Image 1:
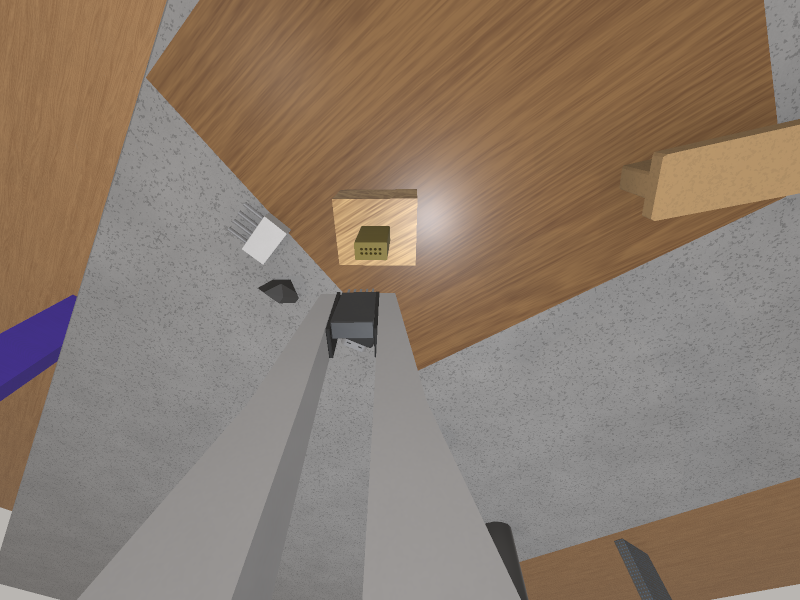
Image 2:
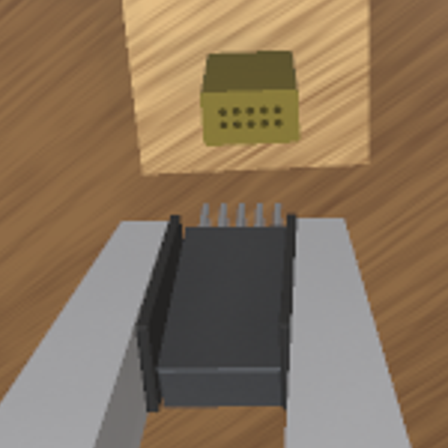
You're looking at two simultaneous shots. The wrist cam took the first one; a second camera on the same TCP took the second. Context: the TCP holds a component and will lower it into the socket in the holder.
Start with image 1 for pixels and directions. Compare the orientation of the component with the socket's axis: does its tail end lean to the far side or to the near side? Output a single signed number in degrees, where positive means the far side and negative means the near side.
-11
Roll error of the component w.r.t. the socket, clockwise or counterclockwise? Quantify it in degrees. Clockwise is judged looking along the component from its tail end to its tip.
0 degrees
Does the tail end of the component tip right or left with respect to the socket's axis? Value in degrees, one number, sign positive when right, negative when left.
1
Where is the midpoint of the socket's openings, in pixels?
(370, 251)
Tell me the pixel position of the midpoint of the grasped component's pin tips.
(361, 292)
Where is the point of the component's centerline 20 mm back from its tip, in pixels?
(356, 312)
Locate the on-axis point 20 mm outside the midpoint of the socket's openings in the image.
(366, 267)
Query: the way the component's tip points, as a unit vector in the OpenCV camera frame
[0.00, -0.36, 0.93]
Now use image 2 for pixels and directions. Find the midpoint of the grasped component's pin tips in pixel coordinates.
(242, 213)
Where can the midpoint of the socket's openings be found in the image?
(250, 117)
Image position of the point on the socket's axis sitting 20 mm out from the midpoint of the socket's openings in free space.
(250, 157)
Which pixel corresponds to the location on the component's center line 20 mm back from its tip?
(231, 305)
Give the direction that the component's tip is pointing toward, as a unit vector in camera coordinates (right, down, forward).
[0.00, -0.58, 0.81]
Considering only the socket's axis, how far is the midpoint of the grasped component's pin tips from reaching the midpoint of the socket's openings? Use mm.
43.4 mm
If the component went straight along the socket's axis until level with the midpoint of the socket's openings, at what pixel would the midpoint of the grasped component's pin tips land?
(245, 115)
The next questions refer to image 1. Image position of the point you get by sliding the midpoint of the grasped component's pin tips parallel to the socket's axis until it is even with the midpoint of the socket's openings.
(372, 252)
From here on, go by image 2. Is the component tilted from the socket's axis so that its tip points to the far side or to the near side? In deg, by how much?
10 degrees to the near side
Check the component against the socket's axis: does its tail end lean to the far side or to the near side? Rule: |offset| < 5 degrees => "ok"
Far side
